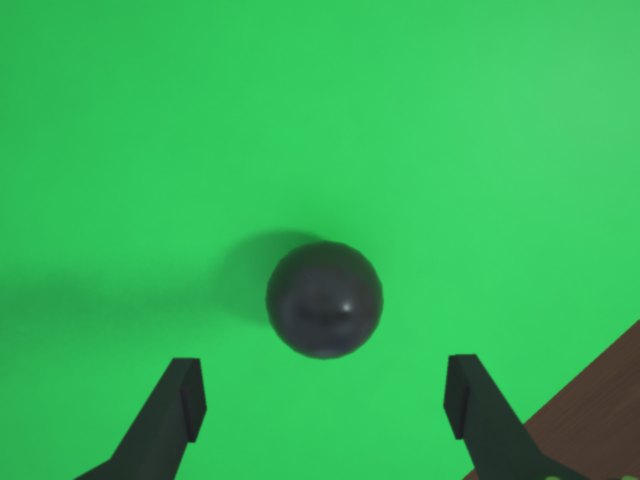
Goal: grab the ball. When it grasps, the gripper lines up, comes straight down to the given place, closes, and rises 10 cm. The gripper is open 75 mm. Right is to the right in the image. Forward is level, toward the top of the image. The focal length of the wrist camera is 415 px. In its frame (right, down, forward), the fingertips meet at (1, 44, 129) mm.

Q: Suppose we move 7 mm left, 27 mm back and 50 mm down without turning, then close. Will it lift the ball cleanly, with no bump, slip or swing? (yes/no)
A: no

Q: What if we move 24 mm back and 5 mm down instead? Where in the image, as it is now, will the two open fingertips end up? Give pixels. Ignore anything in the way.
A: (214, 431) and (433, 428)

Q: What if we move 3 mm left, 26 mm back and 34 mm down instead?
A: (225, 378) and (408, 376)
